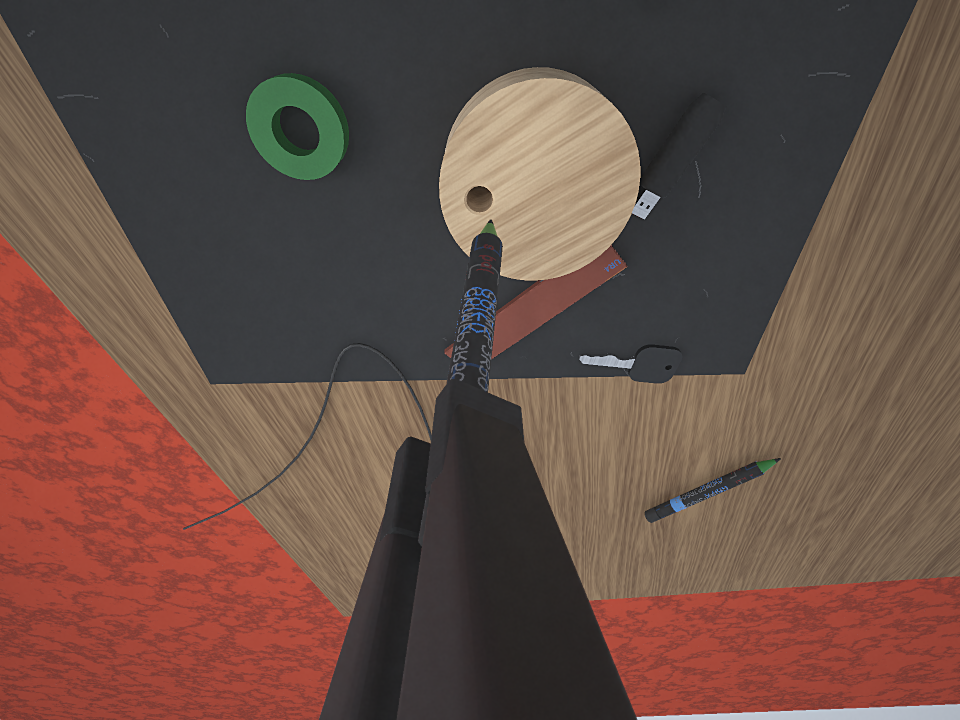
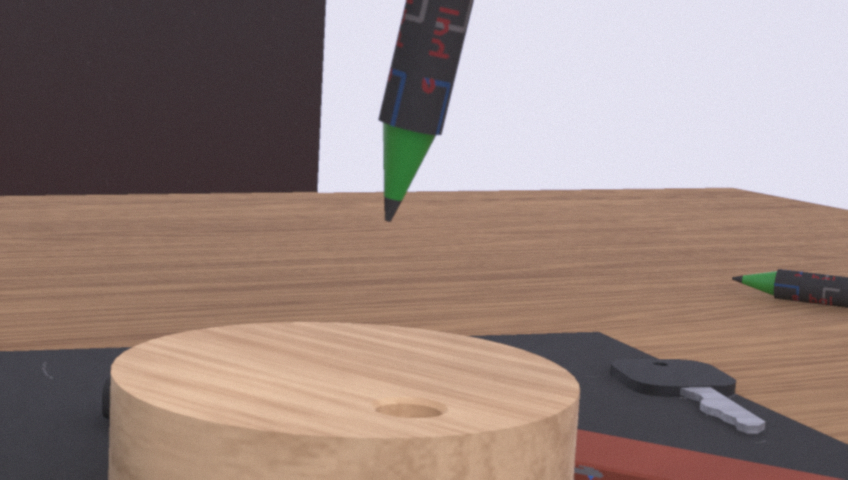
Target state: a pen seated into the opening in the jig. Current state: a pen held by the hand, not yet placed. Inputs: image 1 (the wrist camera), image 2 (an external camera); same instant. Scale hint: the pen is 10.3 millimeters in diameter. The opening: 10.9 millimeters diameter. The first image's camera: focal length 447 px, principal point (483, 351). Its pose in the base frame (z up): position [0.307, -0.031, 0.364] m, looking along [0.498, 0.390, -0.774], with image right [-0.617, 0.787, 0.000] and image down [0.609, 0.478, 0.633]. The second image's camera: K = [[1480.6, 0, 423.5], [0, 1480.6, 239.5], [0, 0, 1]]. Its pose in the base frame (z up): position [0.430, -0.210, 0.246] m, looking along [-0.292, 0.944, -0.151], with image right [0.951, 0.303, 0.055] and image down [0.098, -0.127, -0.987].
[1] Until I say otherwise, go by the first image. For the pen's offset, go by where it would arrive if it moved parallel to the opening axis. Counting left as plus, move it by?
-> 4 mm

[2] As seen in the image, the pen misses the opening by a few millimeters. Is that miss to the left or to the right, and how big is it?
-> To the right, 4 mm

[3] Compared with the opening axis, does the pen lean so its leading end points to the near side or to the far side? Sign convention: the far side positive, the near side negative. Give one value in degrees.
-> -9.0

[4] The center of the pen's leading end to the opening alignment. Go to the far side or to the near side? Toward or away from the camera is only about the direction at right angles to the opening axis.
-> far side

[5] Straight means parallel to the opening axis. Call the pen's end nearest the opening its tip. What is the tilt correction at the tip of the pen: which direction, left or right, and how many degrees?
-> Left, 5.1°

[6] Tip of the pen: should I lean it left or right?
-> Left.
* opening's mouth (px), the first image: (479, 200)
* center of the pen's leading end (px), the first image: (490, 220)
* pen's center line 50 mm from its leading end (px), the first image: (476, 319)
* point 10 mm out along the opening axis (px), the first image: (479, 209)
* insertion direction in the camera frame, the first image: [0.00, -0.63, 0.77]
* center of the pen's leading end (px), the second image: (387, 221)
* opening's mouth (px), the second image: (408, 407)
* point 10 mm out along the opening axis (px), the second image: (412, 346)
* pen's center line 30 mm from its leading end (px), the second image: (431, 35)
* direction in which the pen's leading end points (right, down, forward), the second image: [-0.23, 0.96, 0.17]
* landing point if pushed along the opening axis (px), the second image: (378, 401)
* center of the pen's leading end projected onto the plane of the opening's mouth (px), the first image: (489, 191)
